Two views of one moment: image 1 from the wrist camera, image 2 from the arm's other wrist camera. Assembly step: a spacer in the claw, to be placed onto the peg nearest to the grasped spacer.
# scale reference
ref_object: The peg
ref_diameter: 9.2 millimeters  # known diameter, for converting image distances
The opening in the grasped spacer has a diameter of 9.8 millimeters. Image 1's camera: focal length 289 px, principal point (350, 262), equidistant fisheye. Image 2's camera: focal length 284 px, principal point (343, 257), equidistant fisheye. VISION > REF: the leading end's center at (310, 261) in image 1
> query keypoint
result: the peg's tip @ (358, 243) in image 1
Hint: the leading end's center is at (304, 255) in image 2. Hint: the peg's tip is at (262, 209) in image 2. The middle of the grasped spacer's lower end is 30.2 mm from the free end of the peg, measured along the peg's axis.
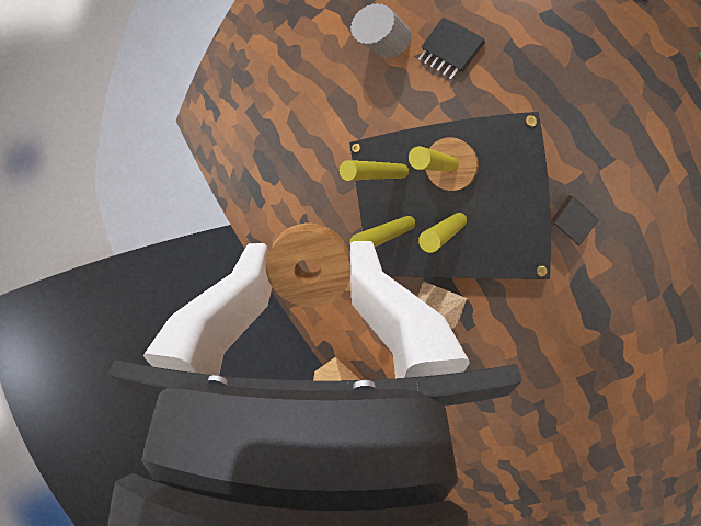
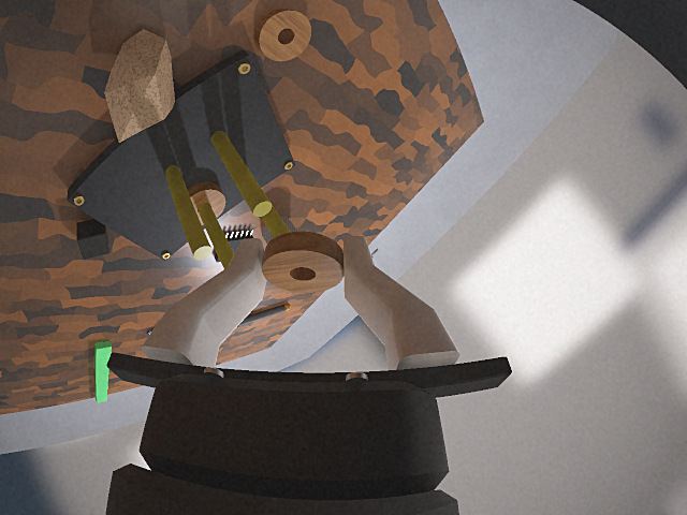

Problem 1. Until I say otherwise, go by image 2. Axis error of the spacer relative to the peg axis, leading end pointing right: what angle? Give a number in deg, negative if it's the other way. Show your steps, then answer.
Leading end at (304, 255)
10 mm back along its center line: (302, 278)
If it were straight, that would be at (317, 275)
The difference has a component of 13.8 px left
At about 2.68 px/mm, that's 13.8 / 2.68 = 5.1 mm
Its rear end leans asin(5.1 / 10) = 31° that way, so its leading end points right
Answer: +31
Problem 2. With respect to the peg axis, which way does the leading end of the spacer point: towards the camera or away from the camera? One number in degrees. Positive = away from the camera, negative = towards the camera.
+15
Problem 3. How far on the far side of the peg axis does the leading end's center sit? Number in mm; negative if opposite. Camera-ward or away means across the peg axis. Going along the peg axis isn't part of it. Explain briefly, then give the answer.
Image 2: leading end at (304, 255), peg at (262, 209)
Image 1: leading end at (310, 261), peg at (358, 243)
Let g be the gap along the axis, d the offset away from image 2's camera, and s the offset to the right in image 2
s ≈ 3.6 mm
In image 2 it looks 23.8 mm out along the axis: 0.79 g + 0.61 d - 0.01 s = 23.8
In image 1 it looks -1.1 mm across the axis (down is positive): -0.95 d - 0.33 s = -1.1
Solving: g = 30.2 mm, d = -0.1 mm
Answer: -0.1
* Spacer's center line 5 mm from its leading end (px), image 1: (308, 267)
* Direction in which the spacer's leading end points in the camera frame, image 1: [-0.02, -0.45, 0.89]
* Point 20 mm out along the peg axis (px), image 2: (283, 242)
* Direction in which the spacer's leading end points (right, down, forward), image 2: [-0.02, -0.83, 0.56]
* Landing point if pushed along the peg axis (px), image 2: (269, 204)
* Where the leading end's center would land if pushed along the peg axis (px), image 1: (351, 243)
